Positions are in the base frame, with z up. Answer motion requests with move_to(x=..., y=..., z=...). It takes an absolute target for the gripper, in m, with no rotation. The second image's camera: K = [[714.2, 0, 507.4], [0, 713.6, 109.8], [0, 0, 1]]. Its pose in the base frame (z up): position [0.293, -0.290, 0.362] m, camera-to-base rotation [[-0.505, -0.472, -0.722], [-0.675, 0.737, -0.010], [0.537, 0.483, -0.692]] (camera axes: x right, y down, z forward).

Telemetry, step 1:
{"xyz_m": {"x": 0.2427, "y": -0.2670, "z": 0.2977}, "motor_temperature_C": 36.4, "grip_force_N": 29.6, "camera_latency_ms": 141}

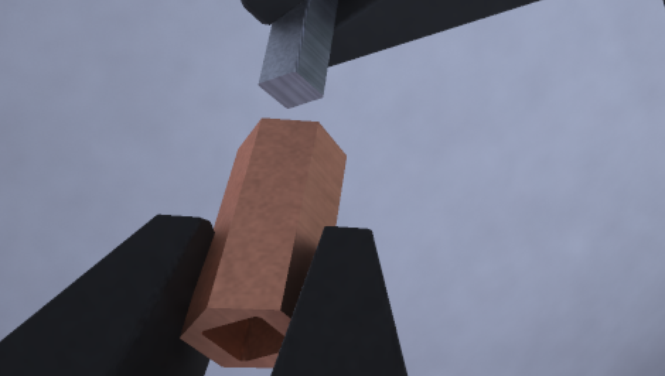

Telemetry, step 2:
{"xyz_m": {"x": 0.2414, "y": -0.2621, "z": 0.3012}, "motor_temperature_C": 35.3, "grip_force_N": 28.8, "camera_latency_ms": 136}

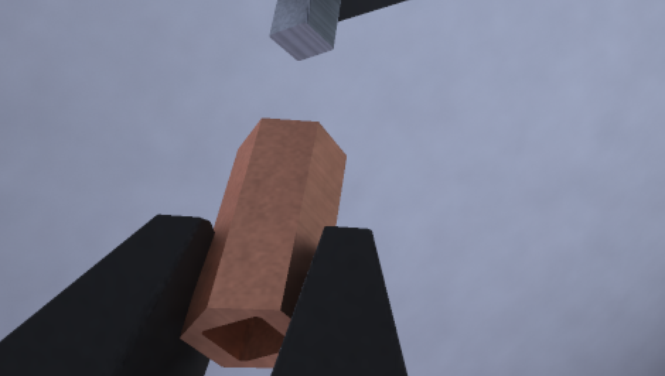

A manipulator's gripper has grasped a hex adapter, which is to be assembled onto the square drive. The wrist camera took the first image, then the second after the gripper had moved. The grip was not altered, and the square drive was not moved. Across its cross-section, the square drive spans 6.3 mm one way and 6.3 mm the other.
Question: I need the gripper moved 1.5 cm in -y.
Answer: move_to(x=0.2414, y=-0.2771, z=0.3012)
